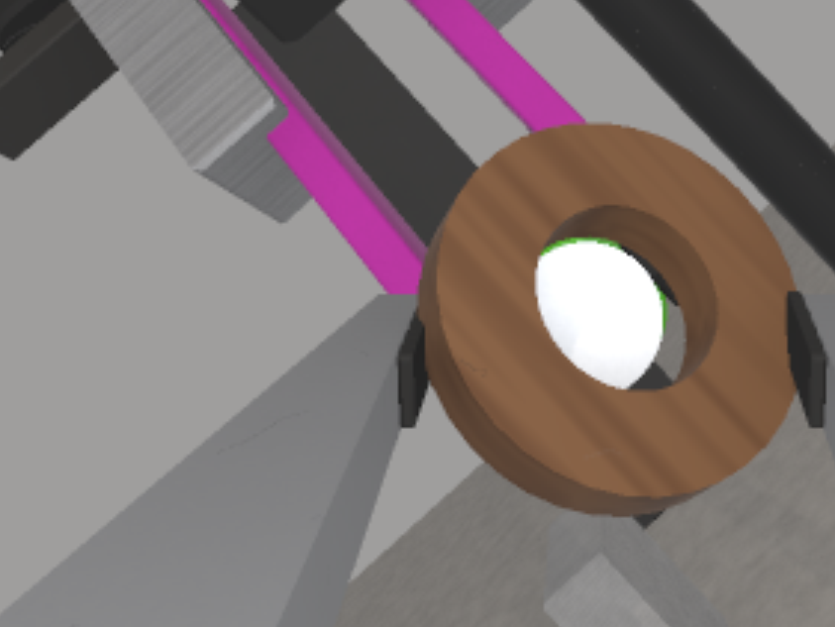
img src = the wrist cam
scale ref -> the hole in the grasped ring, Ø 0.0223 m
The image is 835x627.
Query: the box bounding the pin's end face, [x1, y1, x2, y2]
[508, 242, 662, 399]
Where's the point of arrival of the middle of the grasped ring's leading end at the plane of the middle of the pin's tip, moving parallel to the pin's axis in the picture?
(602, 315)
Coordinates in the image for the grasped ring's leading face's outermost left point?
(417, 294)
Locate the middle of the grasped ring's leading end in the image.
(600, 323)
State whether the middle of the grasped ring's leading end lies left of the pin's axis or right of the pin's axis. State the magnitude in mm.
Right, 2.2 mm
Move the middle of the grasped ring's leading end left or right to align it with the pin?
Left
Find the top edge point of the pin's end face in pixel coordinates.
(586, 242)
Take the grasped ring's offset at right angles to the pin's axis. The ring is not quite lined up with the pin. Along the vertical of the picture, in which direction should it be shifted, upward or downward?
Downward
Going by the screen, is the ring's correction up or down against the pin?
The correction is down on the screen.
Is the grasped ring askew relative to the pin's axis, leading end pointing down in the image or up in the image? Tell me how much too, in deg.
Down, 23°
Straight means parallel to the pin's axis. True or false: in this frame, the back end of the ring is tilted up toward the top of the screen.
True
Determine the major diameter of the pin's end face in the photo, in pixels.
157 px
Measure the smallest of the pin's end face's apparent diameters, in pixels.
153 px
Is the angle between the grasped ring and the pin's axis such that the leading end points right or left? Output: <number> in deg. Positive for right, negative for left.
-22
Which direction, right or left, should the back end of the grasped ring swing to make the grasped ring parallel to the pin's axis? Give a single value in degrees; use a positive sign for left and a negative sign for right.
22
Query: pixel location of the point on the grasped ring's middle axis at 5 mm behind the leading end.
(616, 307)
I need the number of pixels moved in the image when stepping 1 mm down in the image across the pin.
7.4
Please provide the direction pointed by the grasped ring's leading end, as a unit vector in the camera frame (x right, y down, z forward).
[-0.37, 0.51, 0.77]
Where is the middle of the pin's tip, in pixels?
(585, 320)
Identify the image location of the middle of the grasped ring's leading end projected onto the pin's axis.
(581, 328)
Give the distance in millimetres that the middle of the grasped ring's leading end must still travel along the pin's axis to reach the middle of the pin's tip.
Can't tell exactly from nearly end-on: roughly 16 to 34 mm. A look from the side would settle it.
